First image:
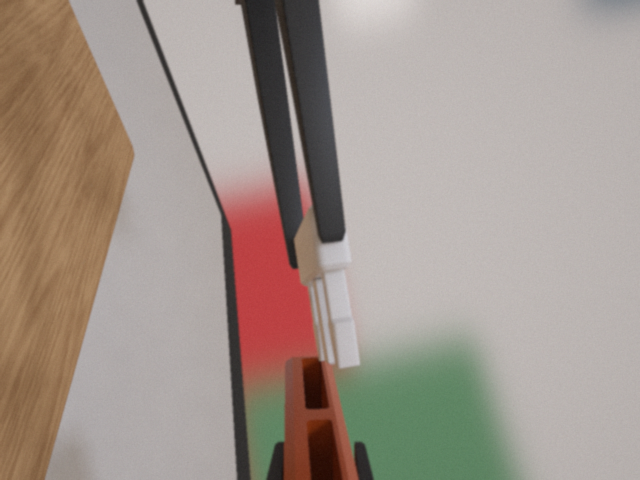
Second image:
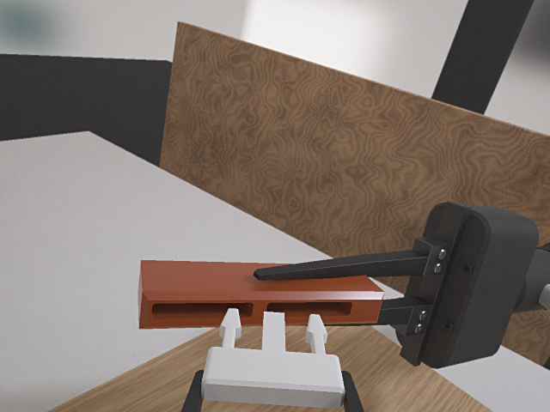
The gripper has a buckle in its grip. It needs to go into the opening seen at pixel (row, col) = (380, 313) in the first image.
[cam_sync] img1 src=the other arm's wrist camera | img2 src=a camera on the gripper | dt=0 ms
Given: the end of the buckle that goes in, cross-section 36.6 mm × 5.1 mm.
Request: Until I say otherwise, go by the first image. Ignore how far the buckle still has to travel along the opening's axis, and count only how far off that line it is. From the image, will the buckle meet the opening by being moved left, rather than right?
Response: Yes
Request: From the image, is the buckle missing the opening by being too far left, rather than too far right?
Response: No
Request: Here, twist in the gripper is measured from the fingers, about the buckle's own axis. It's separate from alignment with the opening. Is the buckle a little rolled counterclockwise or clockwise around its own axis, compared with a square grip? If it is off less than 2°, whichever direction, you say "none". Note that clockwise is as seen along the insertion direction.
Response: Clockwise
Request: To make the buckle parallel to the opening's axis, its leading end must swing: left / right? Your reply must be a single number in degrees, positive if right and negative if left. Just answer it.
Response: -8
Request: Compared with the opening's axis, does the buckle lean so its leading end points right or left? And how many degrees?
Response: Right, 8°
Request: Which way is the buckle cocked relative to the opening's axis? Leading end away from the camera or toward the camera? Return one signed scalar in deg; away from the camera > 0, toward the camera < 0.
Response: -16
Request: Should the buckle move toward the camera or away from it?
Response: away
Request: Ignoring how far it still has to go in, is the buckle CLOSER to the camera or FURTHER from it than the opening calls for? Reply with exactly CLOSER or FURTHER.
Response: CLOSER
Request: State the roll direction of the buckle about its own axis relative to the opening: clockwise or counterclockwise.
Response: Counterclockwise
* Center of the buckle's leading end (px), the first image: (336, 362)
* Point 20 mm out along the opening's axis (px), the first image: (312, 314)
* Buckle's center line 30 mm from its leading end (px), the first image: (318, 245)
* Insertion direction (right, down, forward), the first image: [0.02, 0.99, 0.12]
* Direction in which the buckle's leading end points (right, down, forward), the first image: [0.16, 0.98, -0.16]
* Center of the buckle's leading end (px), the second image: (273, 317)
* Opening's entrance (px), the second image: (204, 310)
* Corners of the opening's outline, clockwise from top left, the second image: (152, 303), (253, 302), (251, 317), (150, 319)
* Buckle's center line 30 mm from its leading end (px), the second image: (273, 379)
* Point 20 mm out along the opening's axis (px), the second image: (213, 341)
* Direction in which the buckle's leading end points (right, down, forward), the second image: [0.00, -0.37, 0.93]
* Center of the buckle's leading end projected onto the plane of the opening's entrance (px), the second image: (263, 298)
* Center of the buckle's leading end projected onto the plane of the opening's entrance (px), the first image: (337, 414)
